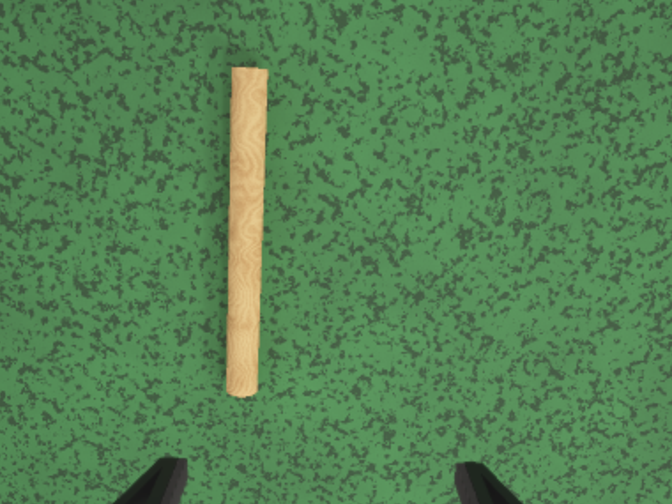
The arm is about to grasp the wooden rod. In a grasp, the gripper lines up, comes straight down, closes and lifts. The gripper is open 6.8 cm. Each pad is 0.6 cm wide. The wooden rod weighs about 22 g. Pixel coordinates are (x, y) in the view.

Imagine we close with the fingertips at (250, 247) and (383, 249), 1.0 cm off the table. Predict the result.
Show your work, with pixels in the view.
Way in: a finger hits the wooden rod at (243, 245).
Answer: A finger hits the wooden rod on the way in.
